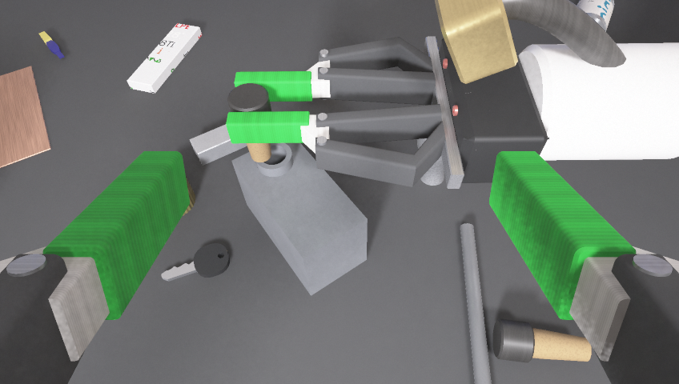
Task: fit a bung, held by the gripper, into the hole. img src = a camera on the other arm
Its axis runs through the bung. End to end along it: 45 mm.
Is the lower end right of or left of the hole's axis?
left

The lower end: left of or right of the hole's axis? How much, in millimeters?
left, 6.8 mm

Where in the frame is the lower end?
(261, 154)

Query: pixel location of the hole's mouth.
(273, 154)

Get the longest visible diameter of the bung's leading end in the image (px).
20 px

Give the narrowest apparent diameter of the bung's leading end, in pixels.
15 px

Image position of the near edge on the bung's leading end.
(263, 162)

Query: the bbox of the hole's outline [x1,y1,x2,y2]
[260, 145, 286, 164]

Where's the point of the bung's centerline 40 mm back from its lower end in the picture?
(249, 103)

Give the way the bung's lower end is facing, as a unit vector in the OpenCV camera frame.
[0.01, 0.59, 0.81]

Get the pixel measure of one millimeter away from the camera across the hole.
1.3

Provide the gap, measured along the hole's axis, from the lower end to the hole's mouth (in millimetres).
1.8 mm

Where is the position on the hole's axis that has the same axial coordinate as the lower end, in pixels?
(272, 152)

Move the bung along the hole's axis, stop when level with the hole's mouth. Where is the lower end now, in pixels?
(261, 156)
